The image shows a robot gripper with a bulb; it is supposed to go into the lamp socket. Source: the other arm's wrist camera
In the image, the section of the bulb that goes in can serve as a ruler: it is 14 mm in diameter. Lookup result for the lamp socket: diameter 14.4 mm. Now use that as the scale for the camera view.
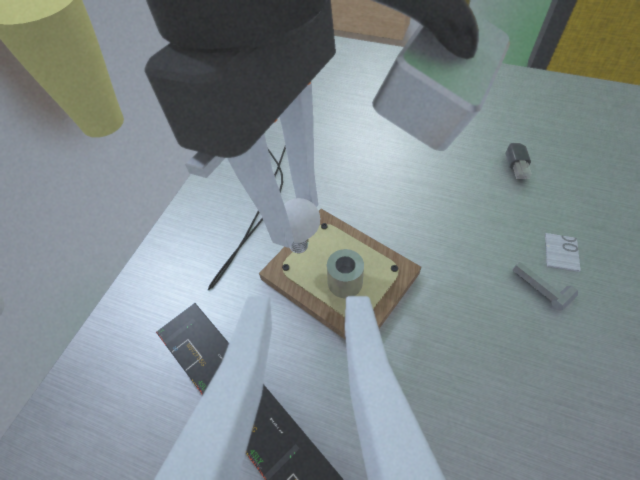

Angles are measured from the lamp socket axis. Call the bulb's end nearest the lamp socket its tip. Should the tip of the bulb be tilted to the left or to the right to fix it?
The tip should be tilted to the right.
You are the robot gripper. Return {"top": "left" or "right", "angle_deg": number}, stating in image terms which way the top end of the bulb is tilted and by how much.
{"top": "right", "angle_deg": 5}
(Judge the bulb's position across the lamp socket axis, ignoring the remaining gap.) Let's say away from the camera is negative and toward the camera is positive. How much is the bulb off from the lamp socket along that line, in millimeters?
-16.8 mm
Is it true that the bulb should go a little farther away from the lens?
No
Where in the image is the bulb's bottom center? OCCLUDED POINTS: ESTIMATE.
x=298, y=245
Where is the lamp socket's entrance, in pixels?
x=345, y=264
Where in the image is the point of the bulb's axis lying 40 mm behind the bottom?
x=299, y=210
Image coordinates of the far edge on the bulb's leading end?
x=298, y=238
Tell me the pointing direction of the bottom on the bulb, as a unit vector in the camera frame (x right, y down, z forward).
[-0.05, 0.58, 0.81]
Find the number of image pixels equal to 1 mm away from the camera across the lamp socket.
1.2
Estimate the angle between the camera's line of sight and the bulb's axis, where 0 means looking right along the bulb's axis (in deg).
35°
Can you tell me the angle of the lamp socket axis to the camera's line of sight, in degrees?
31°
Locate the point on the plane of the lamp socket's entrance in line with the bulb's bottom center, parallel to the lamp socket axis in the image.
x=299, y=248
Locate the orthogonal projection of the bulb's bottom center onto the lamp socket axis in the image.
x=345, y=262
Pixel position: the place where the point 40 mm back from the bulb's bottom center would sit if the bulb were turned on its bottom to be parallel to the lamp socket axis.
x=293, y=211
